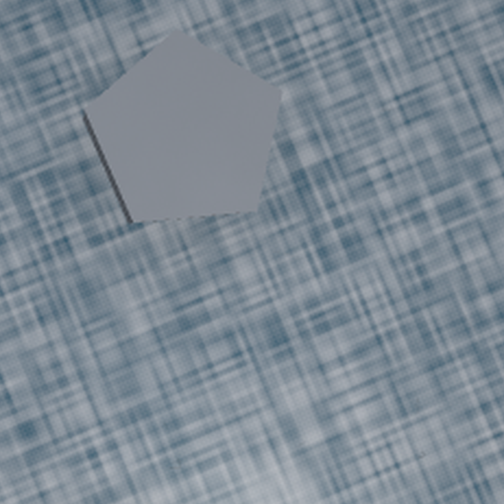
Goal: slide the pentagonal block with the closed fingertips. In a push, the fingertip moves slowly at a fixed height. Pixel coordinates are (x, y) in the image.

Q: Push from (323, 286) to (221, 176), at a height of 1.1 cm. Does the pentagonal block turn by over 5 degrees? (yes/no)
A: no
